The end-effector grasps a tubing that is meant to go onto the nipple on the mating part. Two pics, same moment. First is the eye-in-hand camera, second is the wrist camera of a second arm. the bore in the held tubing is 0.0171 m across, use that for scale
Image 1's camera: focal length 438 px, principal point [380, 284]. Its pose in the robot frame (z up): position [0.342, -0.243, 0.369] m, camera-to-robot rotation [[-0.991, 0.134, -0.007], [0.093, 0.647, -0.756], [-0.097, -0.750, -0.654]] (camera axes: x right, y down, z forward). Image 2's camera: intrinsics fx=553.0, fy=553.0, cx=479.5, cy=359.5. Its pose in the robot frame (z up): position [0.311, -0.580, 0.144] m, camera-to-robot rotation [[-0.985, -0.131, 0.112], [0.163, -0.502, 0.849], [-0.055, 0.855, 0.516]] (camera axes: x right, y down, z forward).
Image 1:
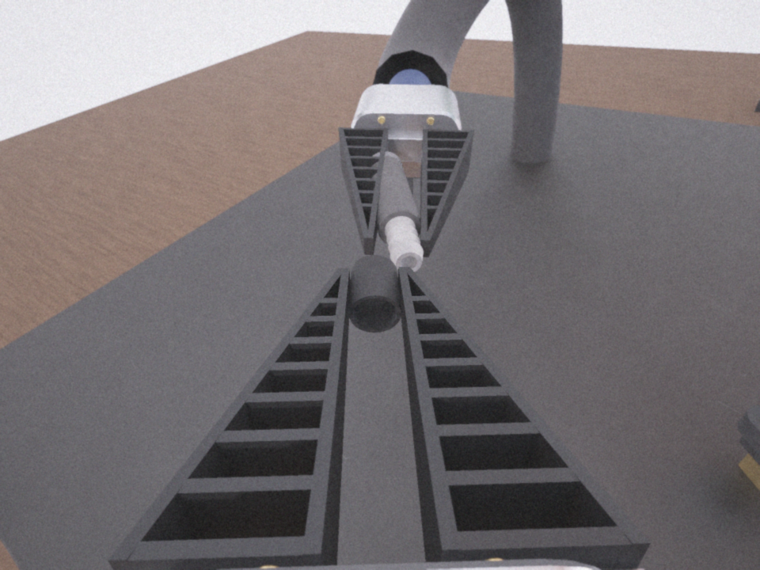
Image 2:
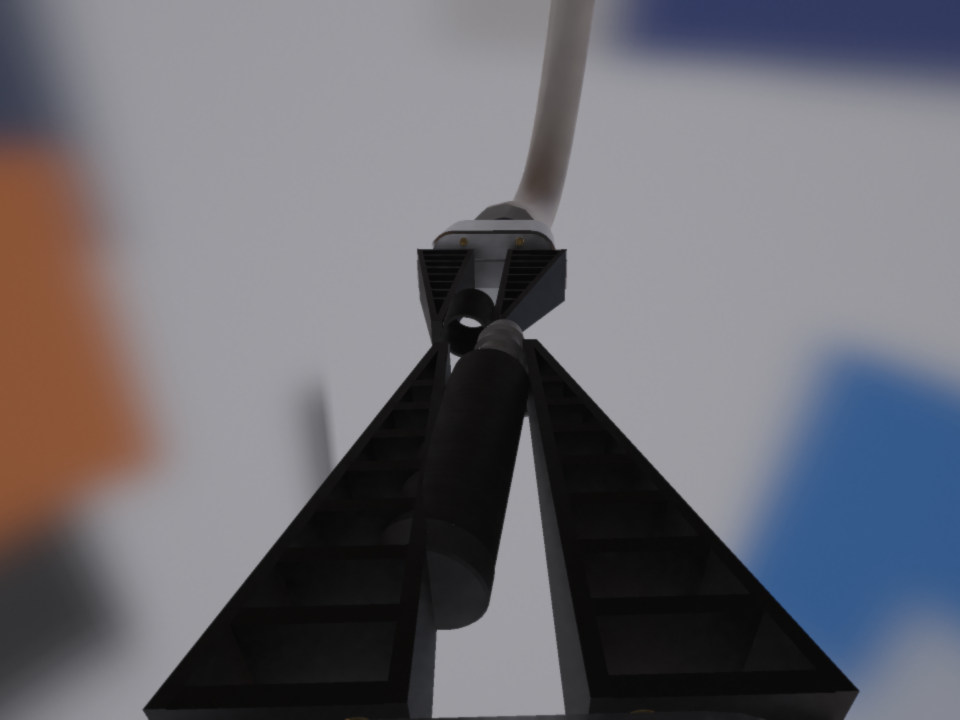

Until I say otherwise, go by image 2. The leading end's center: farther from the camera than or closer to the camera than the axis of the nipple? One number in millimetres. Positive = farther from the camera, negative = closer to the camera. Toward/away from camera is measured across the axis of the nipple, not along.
+18.9
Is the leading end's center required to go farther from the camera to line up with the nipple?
no
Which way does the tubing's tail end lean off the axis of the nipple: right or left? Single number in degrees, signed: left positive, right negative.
+5
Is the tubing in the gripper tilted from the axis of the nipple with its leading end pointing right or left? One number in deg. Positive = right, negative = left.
+5
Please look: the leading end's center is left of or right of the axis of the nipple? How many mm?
13.6 mm left
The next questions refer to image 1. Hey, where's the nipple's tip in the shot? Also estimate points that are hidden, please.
[408, 262]
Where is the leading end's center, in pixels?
[374, 273]
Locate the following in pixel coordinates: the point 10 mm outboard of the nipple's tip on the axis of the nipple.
[412, 275]
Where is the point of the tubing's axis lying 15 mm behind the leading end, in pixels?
[374, 297]
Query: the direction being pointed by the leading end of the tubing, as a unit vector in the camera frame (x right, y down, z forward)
[-0.03, -0.66, 0.75]
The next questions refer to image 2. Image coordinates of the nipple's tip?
[504, 336]
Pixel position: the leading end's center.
[465, 336]
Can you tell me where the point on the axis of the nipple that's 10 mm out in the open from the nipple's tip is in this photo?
[508, 323]
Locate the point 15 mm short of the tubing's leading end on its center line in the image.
[469, 320]
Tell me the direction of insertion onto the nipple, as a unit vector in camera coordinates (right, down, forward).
[-0.18, 0.50, -0.85]
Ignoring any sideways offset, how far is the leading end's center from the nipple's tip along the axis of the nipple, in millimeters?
22.1 mm
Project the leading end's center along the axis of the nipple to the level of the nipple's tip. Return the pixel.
[453, 365]
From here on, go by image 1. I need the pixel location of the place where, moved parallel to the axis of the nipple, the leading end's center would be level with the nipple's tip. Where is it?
[369, 243]
